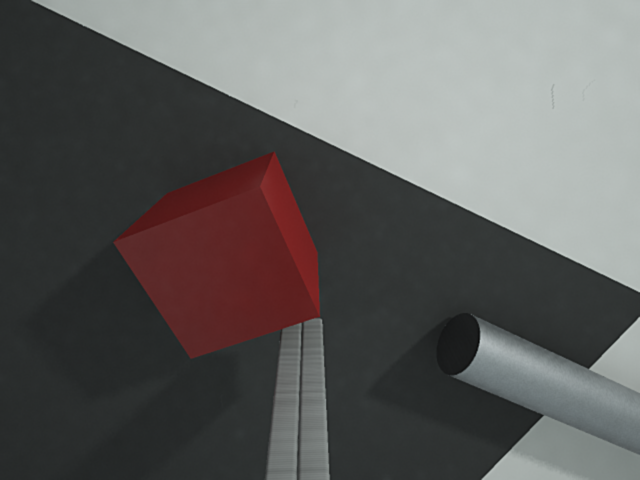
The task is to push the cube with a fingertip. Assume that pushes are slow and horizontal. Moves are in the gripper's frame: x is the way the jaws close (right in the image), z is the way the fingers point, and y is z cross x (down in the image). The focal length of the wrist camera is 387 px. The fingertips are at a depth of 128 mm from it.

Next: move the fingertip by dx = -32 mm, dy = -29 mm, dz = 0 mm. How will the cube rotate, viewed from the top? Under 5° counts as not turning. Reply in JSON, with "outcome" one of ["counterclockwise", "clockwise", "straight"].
{"outcome": "clockwise"}
